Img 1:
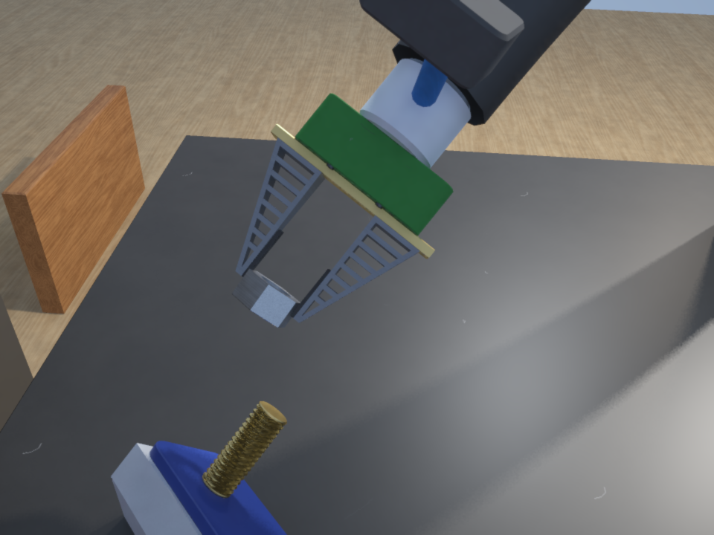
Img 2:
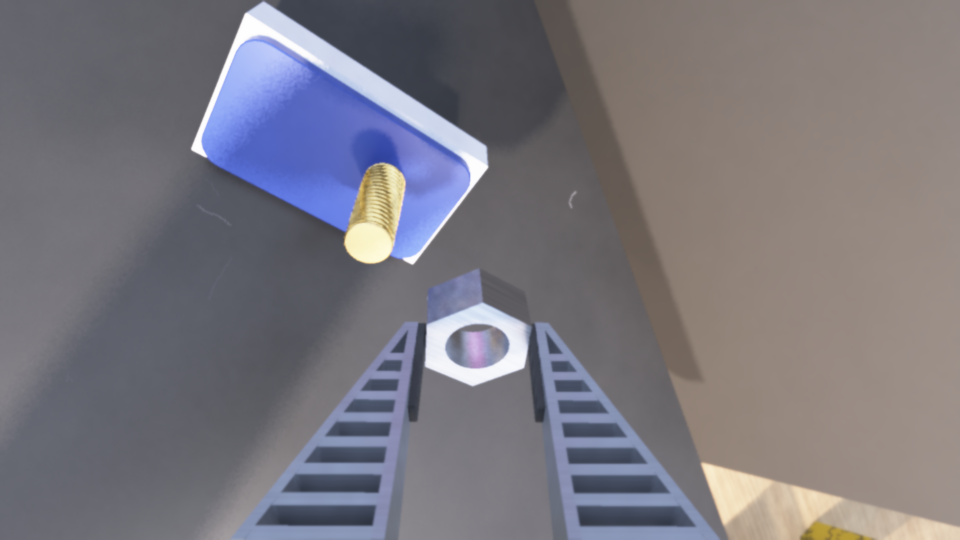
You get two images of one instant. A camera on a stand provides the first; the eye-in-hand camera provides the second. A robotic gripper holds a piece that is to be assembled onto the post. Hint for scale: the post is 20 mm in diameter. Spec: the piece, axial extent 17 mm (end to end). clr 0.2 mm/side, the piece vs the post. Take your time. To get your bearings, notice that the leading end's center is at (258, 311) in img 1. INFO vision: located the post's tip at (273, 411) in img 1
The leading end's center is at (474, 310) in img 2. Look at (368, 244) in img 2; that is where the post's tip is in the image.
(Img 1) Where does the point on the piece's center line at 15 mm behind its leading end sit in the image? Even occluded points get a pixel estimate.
(274, 289)
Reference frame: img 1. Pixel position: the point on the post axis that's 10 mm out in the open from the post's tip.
(284, 397)
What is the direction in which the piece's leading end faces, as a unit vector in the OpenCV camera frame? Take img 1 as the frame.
[-0.58, 0.81, -0.02]
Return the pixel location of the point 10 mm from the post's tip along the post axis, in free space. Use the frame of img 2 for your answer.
(364, 259)
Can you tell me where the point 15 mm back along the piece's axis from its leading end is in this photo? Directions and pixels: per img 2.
(477, 342)
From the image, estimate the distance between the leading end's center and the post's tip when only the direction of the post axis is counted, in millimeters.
38 mm
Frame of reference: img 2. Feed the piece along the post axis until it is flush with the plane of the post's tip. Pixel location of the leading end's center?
(473, 246)
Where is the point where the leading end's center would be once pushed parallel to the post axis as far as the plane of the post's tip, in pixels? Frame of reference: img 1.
(216, 365)
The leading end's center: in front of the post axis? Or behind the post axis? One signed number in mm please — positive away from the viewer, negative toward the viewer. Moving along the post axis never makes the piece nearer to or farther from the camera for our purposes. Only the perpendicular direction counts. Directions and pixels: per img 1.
4
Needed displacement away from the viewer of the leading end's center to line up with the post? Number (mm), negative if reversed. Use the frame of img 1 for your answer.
-4
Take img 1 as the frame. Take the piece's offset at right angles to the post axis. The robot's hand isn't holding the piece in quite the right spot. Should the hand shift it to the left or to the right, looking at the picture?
It should shift it to the right.
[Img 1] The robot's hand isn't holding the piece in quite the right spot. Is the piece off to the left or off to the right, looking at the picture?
It's off to the left.
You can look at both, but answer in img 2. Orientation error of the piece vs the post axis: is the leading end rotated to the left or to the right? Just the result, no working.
left
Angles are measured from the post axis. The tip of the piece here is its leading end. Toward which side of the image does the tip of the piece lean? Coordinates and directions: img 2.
Left
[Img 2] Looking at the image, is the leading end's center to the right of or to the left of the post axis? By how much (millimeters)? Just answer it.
right, 41 mm
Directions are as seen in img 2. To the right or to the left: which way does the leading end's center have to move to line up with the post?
left
